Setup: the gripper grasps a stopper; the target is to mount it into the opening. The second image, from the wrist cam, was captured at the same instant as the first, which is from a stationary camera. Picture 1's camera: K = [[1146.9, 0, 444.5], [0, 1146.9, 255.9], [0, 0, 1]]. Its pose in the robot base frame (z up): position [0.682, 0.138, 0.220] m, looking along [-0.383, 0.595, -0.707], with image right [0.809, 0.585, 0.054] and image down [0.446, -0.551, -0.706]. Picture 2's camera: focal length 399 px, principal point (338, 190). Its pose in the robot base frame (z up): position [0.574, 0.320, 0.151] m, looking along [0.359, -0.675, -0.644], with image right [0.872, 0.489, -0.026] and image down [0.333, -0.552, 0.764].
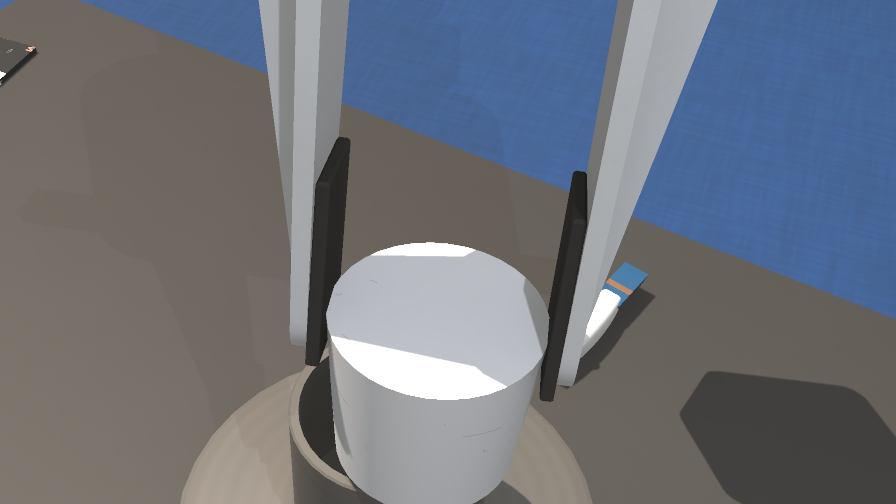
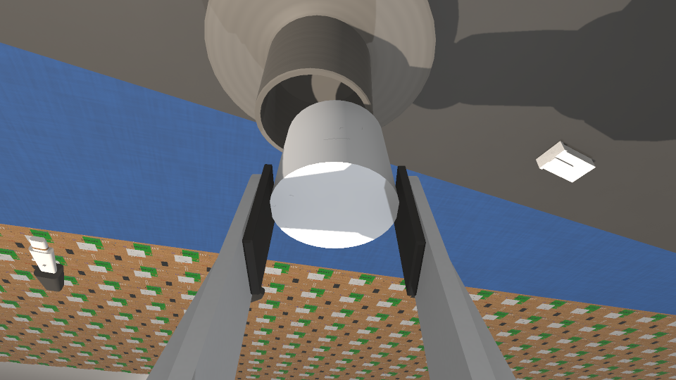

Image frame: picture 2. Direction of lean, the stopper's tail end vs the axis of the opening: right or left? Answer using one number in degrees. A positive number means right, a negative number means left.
1
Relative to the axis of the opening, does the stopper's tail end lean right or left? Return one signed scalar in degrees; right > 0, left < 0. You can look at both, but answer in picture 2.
1
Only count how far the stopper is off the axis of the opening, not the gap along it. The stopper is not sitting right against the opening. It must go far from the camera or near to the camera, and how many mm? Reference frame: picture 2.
Near to the camera, by 6.8 mm.
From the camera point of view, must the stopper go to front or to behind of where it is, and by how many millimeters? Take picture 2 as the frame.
To front, 6.8 mm
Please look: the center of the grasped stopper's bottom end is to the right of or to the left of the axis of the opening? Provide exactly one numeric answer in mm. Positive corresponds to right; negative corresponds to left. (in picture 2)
7.4
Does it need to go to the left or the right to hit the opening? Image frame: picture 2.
left
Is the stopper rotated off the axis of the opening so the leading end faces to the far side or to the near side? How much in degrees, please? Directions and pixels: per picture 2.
4° to the far side
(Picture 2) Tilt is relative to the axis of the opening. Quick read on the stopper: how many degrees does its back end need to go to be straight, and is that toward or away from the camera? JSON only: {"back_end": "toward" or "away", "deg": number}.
{"back_end": "away", "deg": 4}
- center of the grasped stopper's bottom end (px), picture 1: (424, 439)
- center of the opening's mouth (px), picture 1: (392, 406)
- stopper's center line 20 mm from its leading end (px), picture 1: (433, 361)
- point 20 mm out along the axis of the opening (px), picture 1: (395, 335)
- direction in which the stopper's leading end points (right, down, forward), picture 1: [-0.09, 0.75, 0.65]
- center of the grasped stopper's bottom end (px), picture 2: (335, 140)
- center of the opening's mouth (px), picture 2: (314, 120)
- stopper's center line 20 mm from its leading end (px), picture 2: (334, 183)
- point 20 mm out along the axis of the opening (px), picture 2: (309, 165)
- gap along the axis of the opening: 1.4 mm
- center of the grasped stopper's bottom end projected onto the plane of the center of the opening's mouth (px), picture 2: (335, 138)
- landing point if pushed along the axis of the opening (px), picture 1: (424, 444)
